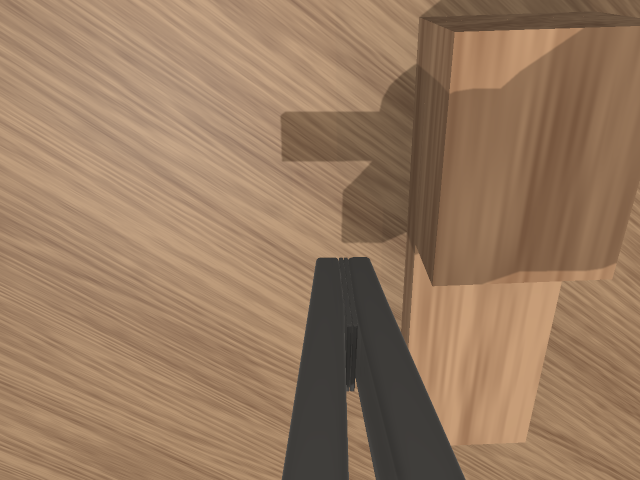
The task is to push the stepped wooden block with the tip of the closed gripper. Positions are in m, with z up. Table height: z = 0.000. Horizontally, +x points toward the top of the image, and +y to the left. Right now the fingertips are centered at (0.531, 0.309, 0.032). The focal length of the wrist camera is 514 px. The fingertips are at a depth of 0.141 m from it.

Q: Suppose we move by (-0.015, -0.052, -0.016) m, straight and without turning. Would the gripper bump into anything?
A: Yes.
